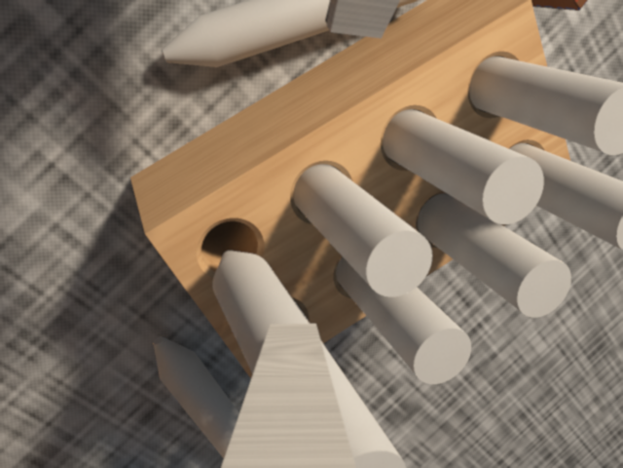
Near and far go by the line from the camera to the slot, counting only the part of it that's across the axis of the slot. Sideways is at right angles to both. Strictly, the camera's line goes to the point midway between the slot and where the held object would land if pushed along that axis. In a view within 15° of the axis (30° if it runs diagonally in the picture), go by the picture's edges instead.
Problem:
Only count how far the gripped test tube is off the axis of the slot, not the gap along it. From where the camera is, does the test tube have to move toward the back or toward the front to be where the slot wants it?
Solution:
front
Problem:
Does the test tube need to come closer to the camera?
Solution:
Yes.
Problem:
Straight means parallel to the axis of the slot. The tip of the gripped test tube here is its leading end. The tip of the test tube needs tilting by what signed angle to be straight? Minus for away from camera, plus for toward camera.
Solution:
-1.8°
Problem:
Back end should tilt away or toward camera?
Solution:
toward
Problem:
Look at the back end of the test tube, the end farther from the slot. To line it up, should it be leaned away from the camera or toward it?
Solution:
Toward it
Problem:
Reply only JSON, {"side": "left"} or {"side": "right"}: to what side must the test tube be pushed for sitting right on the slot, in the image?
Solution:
{"side": "right"}
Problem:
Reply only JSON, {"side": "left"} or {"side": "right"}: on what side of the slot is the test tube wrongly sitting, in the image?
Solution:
{"side": "left"}
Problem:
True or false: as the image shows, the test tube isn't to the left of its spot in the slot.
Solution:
False
